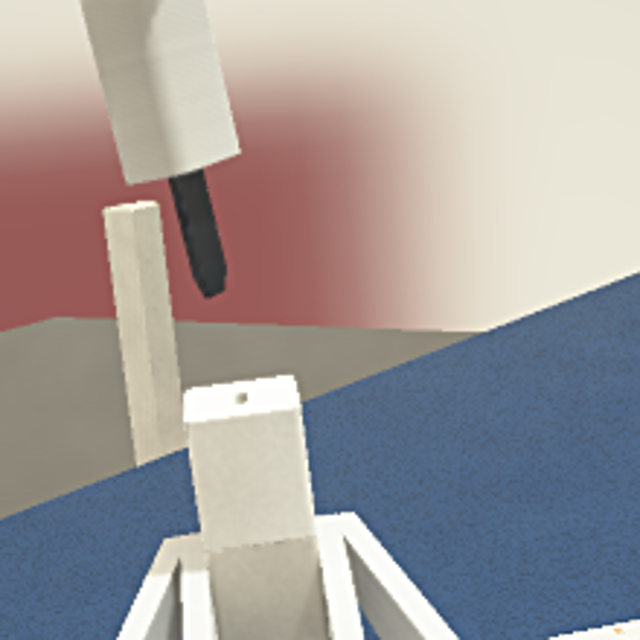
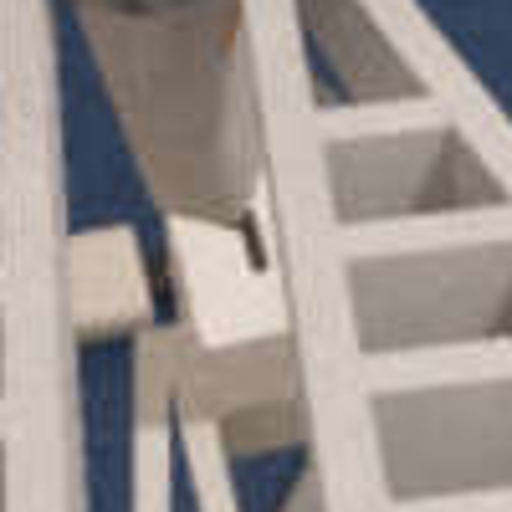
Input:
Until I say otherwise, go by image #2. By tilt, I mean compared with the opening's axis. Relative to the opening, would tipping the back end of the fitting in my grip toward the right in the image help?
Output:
Yes
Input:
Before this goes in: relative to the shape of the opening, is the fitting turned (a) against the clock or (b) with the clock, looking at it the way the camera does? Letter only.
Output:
b
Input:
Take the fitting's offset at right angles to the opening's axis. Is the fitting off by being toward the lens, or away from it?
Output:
Toward the lens, 2 mm.
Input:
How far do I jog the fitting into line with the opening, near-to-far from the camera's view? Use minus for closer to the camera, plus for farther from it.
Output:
+2 mm
